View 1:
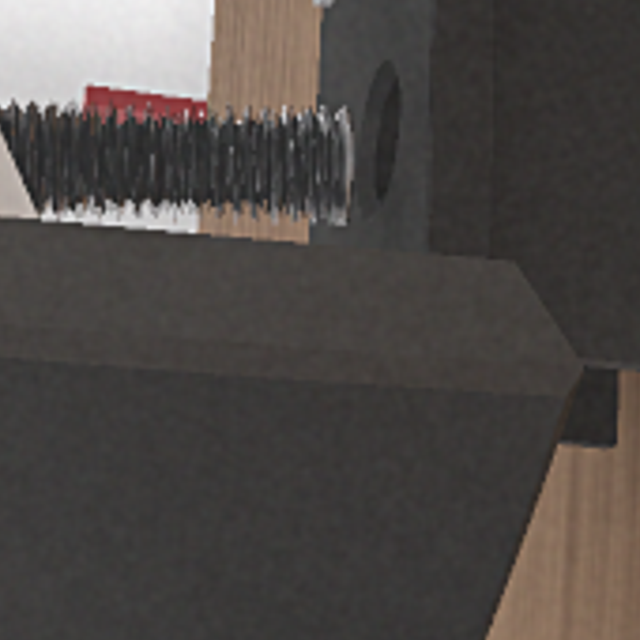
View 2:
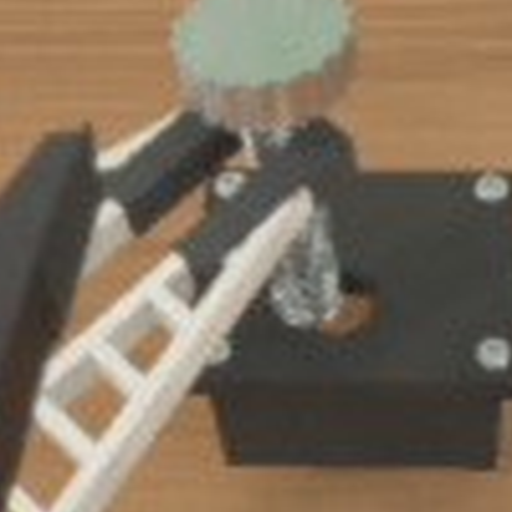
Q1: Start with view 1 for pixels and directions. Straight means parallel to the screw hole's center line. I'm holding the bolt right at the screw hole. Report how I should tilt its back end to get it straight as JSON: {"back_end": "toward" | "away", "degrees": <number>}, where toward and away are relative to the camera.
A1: {"back_end": "toward", "degrees": 7}
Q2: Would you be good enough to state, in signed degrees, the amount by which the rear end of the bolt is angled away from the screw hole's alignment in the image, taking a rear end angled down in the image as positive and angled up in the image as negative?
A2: +6°
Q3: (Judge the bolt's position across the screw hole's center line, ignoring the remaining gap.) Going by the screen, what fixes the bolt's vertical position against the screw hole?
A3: Bring it higher
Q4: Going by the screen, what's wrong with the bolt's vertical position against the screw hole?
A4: It's low
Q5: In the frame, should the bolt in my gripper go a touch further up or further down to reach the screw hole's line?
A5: up
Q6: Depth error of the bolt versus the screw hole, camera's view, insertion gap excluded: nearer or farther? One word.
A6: nearer
